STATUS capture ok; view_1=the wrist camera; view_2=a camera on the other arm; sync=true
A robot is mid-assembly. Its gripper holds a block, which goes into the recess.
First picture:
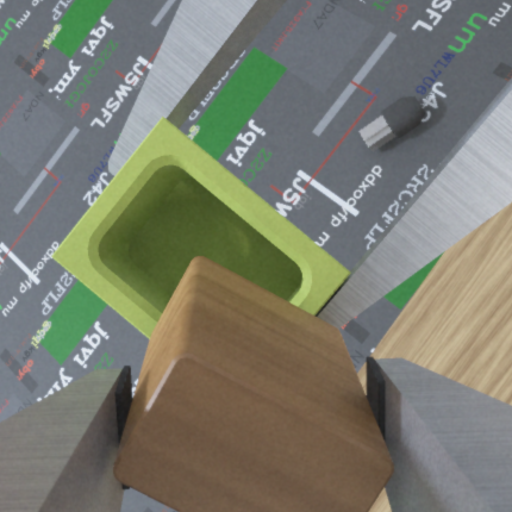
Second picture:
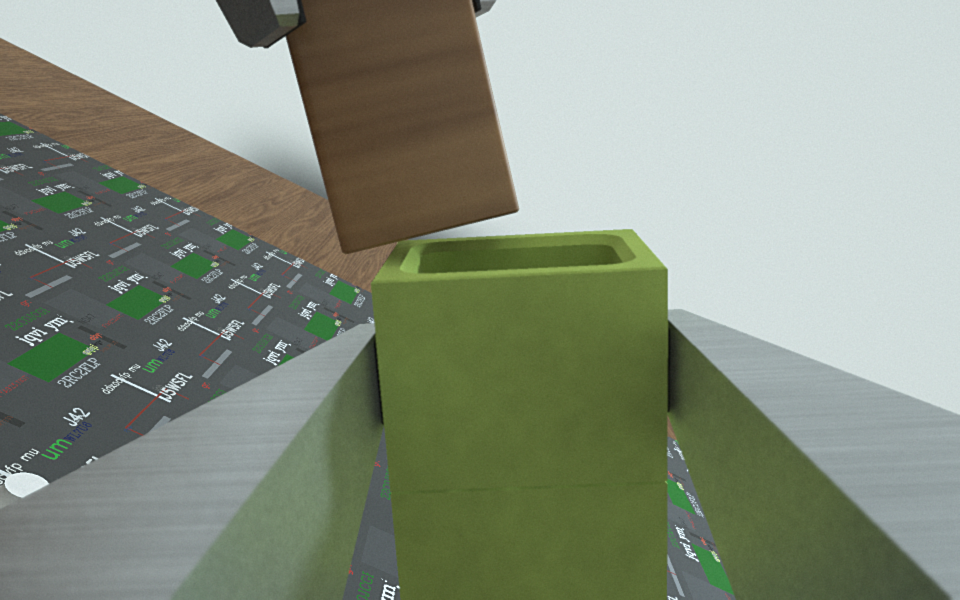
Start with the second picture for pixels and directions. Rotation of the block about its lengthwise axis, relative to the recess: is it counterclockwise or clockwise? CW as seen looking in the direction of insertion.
counterclockwise
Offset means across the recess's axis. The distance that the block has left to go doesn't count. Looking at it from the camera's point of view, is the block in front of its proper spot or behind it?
behind
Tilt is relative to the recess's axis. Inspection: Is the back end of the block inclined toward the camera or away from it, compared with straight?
The back end is inclined 7° away from the camera.
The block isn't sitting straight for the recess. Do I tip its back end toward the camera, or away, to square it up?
Toward
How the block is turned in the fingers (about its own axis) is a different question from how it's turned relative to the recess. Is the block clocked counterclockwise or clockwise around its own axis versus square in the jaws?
clockwise
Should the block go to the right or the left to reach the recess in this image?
The right
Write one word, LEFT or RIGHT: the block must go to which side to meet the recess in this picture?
RIGHT
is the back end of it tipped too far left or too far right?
left
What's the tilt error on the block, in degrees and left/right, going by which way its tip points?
10° right
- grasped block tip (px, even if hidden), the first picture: (245,336)
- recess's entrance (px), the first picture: (198,264)
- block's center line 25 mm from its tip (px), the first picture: (247,371)
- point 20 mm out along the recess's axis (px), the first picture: (188,265)
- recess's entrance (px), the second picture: (516,252)
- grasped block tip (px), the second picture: (429,231)
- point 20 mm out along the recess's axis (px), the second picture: (511,155)
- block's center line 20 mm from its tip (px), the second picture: (406,139)
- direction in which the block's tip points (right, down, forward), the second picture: [0.23, 0.96, 0.14]
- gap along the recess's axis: 4.3 mm
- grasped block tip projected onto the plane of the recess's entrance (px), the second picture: (430,251)
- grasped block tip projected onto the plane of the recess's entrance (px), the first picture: (246,334)
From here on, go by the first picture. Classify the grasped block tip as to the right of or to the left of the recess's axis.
right
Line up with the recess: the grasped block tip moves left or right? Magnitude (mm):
left, 10.8 mm
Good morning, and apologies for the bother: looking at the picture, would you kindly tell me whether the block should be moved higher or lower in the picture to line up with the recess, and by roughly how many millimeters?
Higher, by 15.8 mm
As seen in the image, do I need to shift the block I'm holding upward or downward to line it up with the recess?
upward
